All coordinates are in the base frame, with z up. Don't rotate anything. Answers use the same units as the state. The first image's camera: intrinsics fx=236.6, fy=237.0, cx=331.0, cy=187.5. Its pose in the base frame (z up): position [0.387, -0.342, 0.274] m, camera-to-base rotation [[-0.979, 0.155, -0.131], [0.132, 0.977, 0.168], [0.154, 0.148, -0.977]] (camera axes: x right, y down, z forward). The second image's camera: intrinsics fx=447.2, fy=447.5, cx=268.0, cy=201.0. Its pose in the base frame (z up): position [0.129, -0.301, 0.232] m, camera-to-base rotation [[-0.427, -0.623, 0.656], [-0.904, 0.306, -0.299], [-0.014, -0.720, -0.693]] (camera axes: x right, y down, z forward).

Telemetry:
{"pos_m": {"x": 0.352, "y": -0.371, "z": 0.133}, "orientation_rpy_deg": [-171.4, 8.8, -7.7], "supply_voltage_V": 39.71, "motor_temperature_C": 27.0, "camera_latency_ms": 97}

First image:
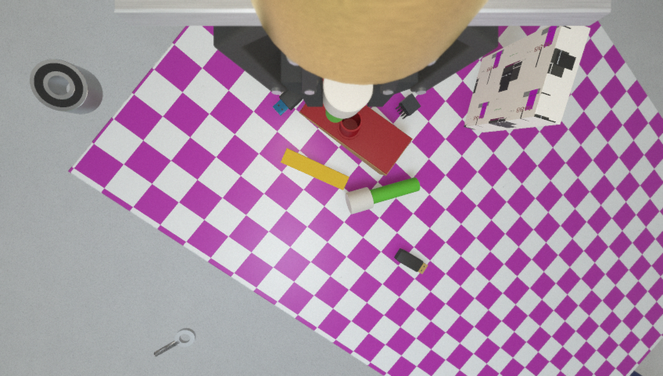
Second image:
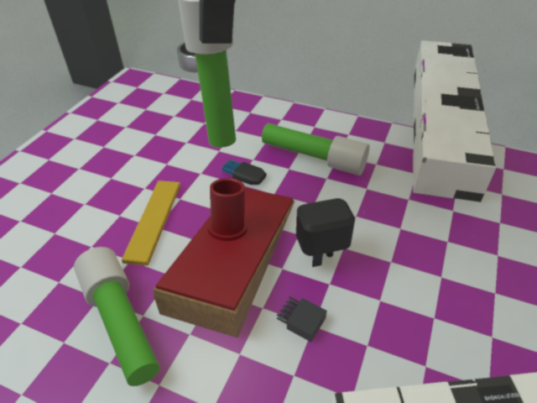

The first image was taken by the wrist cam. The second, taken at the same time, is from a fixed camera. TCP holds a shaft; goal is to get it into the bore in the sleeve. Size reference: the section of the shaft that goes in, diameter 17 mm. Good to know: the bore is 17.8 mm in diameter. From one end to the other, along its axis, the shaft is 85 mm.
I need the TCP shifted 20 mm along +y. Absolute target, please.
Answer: {"x": 0.352, "y": -0.351, "z": 0.133}
